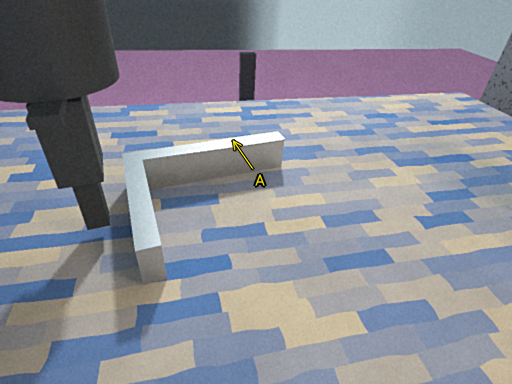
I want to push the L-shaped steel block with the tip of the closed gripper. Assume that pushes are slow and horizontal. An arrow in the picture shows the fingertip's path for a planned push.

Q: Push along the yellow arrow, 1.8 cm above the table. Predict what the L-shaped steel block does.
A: It slides, and turns counterclockwise by about 25° (seen from above).

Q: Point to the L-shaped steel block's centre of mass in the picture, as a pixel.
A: [185, 179]
